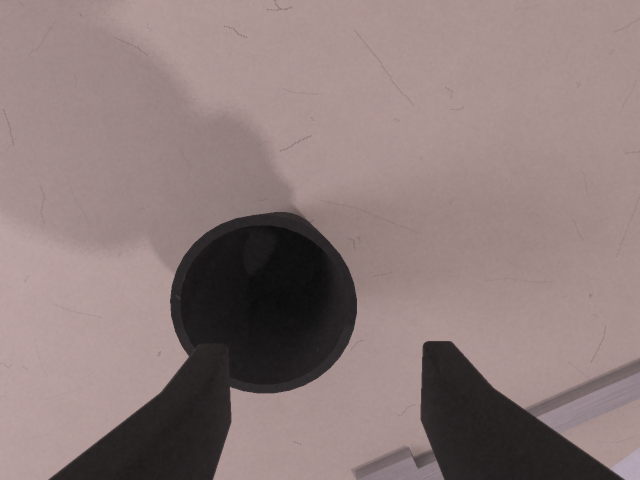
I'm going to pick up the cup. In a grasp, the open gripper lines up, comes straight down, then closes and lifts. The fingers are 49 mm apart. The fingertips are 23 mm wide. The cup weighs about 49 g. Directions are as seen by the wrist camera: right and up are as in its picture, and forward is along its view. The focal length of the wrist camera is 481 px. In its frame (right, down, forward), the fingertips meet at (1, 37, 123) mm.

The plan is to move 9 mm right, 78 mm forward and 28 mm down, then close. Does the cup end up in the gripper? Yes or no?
No

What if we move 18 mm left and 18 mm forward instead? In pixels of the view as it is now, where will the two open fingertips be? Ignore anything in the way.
(178, 366) and (345, 364)

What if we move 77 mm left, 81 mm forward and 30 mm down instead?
(84, 397) and (200, 396)

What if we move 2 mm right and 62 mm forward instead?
(264, 336) and (391, 335)

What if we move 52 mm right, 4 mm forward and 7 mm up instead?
(428, 353) and (613, 350)

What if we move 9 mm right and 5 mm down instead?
(264, 403) and (455, 401)

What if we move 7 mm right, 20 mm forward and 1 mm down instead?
(267, 368) and (432, 366)

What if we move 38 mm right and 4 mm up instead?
(377, 371) and (568, 368)
